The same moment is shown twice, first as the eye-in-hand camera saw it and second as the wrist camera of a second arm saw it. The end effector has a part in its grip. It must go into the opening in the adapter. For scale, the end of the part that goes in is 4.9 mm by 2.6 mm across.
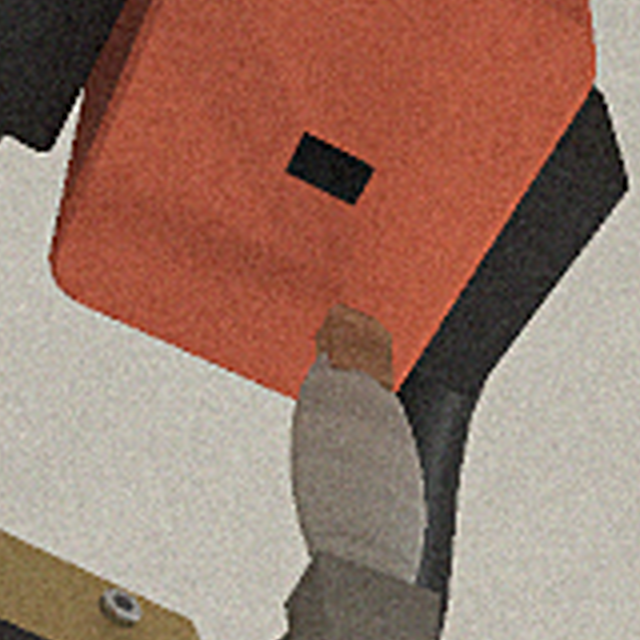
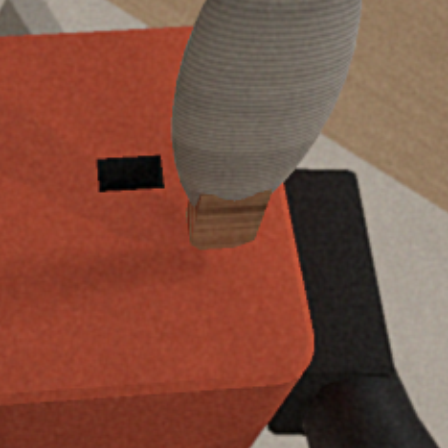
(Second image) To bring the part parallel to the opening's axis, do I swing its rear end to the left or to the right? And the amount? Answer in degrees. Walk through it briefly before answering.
Tip at (216, 240)
20 mm back along its center line: (262, 77)
If it were straight, that would be at (255, 89)
The difference has a component of 5.3 px to the right
At about 17.55 px/mm, that's 5.3 / 17.55 = 0.3 mm
Its rear end leans asin(0.3 / 20) = 1° that way, so its tip points to the left
So: 1 degree left

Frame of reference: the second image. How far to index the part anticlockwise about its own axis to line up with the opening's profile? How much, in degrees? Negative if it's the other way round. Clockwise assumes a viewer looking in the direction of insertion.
-1

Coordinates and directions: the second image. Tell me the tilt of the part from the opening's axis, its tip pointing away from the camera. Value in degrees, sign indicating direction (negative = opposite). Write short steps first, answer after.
Tip at (216, 240)
20 mm back along its center line: (262, 77)
If it were straight, that would be at (255, 89)
The difference has a component of 12.8 px further from the camera
At about 14.05 px/mm, that's 12.8 / 14.05 = 0.9 mm
Its rear end leans asin(0.9 / 20) = 3° that way, so its tip points nearer to the camera
So: -3

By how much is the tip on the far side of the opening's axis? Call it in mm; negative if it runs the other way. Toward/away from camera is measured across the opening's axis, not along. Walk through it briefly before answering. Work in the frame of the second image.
The second image: tip at (216, 240), opening at (130, 173)
The first image: tip at (352, 317), opening at (330, 169)
Let g be the gap along the axis, d the offset away from the second image's camera, and s the offset to the right in the second image
s ≈ 7.7 mm
In the second image it looks -4.9 mm out along the axis: 0.5 g + 0.86 d - 0.09 s = -4.9
In the first image it looks 9.8 mm out along the axis: 0.5 g - 0.69 d + 0.53 s = 9.8
Solving: g = 2.6 mm, d = -6.4 mm
So: -6.4
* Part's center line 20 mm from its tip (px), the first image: (358, 491)
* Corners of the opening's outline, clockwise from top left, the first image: (304, 131), (376, 167), (354, 206), (283, 171)
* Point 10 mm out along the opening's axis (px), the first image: (325, 252)
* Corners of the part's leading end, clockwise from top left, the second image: (197, 233), (231, 231), (234, 247), (200, 249)
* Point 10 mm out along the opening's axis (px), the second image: (133, 106)
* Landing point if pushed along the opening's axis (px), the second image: (212, 254)
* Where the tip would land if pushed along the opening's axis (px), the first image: (353, 296)

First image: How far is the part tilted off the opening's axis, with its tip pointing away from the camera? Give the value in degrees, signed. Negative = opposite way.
2

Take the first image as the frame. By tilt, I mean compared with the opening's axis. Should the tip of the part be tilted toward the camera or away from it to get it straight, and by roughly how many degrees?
Toward the camera, 2°
